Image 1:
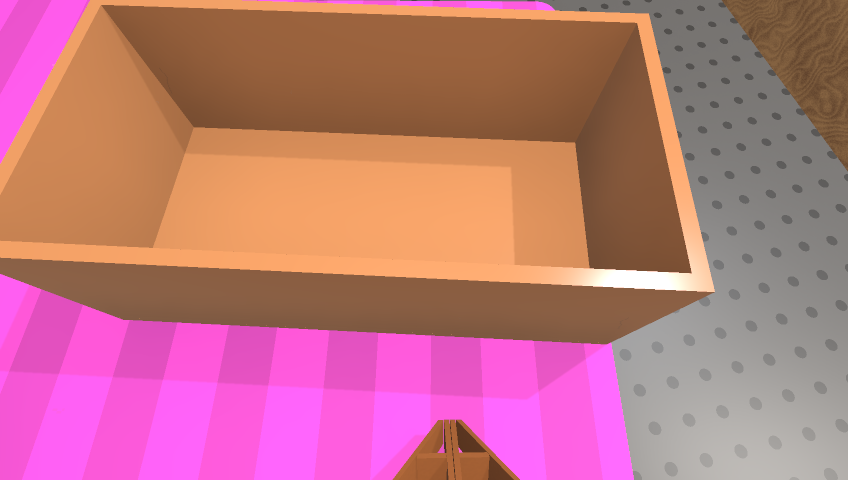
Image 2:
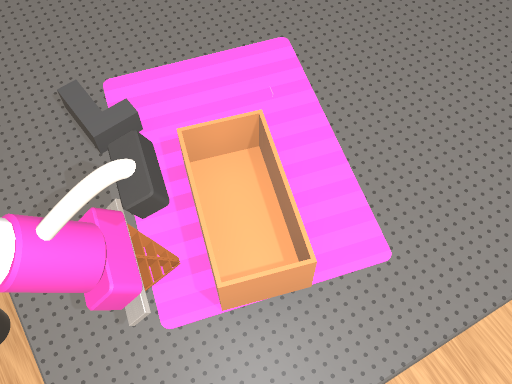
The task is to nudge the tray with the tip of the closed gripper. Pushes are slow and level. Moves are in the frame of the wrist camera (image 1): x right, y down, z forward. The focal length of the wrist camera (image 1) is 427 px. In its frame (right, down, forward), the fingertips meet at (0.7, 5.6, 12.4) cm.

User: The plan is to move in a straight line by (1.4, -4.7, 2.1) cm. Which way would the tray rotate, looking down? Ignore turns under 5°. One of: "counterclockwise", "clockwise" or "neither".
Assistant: counterclockwise

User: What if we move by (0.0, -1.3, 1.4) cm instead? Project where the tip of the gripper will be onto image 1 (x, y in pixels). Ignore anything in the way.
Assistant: (446, 371)
